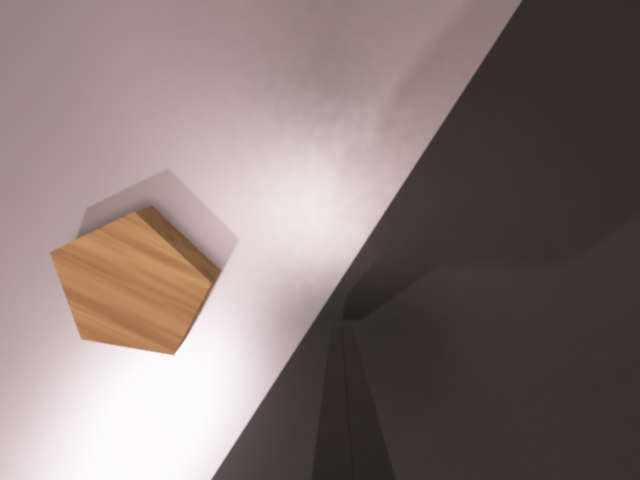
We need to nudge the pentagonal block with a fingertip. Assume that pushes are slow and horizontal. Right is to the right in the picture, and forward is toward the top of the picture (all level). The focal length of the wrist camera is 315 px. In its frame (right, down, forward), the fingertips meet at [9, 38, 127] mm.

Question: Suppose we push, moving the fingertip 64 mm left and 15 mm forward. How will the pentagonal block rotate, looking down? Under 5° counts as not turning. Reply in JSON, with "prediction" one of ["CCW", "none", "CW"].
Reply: {"prediction": "none"}

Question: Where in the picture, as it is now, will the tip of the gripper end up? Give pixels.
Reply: [177, 299]
